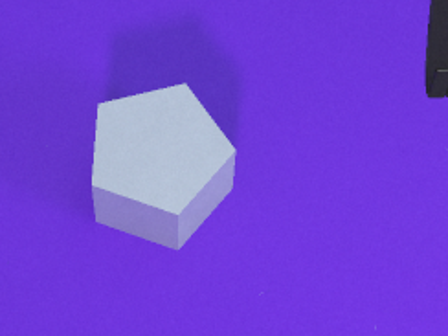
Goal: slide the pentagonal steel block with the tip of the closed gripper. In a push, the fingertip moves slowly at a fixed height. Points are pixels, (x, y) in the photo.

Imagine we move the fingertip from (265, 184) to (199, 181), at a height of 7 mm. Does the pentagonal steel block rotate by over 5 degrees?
No
